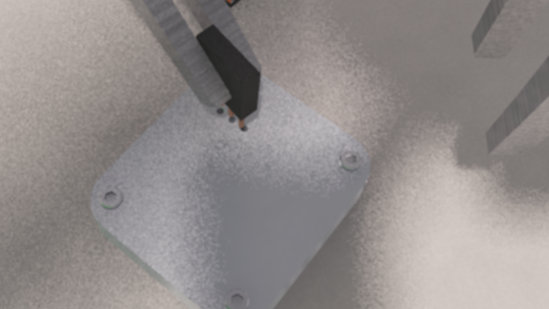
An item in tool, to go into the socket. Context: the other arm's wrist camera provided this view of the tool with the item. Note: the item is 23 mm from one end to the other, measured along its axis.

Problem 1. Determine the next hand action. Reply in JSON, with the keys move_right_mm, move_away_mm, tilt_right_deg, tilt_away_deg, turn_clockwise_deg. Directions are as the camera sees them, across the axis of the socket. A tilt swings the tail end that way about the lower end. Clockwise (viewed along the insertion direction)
{"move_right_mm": 0.0, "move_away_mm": -0.1, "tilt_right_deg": -1, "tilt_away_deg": 0, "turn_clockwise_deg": -12}
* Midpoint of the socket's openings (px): [226, 115]
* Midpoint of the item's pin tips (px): [226, 108]
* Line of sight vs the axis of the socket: 28°
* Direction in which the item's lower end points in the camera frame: [-0.03, 0.50, 0.87]
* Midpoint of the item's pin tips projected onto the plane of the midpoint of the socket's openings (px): [226, 114]
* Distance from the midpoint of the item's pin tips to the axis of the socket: 0.1 mm
